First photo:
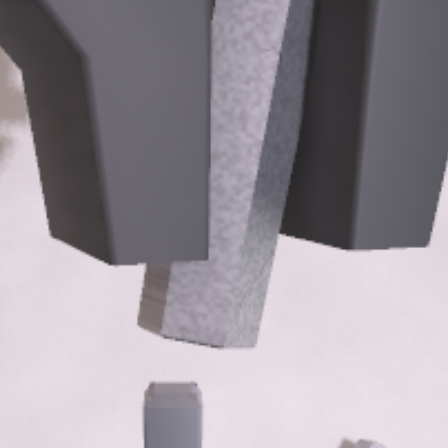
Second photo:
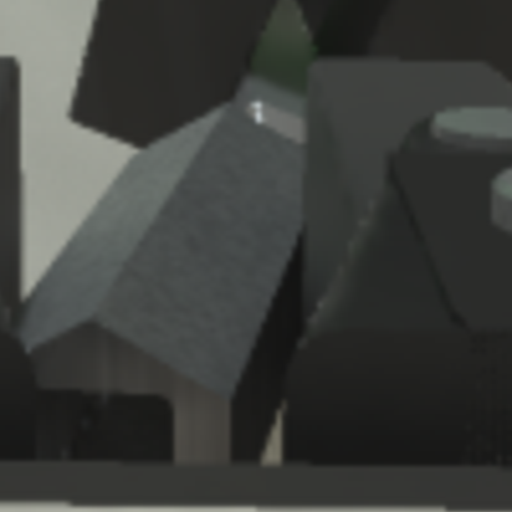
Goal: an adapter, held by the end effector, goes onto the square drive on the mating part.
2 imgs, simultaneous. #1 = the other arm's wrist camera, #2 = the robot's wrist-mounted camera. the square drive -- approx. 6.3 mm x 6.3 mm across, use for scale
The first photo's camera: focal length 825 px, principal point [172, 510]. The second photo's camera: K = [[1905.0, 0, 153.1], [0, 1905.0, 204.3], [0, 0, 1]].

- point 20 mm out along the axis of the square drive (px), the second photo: [303, 277]
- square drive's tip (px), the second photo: [280, 170]

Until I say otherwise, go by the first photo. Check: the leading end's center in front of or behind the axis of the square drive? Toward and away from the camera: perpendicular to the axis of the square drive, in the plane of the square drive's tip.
behind

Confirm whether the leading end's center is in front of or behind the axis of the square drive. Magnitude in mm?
2 mm behind
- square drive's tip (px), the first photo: [172, 387]
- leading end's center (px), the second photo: [231, 211]
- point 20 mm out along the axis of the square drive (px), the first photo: [172, 189]
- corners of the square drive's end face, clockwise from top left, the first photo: [149, 380], [196, 380], [197, 394], [148, 394]
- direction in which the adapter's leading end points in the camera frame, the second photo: [0.21, -0.31, 0.93]

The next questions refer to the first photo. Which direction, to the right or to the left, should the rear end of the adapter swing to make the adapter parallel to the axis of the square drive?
left

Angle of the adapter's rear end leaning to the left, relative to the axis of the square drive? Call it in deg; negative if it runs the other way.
-9.7

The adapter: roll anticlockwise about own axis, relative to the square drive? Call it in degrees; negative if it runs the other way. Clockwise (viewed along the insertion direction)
23.6

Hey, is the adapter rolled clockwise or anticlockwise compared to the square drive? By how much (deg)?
23.6 deg anticlockwise

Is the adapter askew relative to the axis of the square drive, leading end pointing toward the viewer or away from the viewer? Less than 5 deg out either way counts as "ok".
toward
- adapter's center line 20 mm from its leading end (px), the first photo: [231, 138]
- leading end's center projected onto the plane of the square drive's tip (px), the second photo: [228, 188]
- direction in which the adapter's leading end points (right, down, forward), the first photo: [-0.17, 0.93, 0.32]
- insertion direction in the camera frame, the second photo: [0.01, -0.29, 0.96]
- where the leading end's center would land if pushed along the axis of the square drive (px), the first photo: [195, 381]
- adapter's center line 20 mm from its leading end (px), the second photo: [161, 342]
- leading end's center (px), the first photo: [195, 337]

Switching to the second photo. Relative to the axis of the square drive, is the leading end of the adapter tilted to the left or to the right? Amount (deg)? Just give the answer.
11.6 deg right
